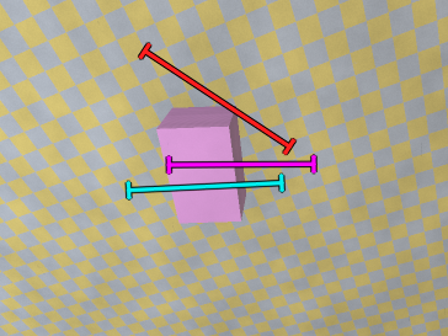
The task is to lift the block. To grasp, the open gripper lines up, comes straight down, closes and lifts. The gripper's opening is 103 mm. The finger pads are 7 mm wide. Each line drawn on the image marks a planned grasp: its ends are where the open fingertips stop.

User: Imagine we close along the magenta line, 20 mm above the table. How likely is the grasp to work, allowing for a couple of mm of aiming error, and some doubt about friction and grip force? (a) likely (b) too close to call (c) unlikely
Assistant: a
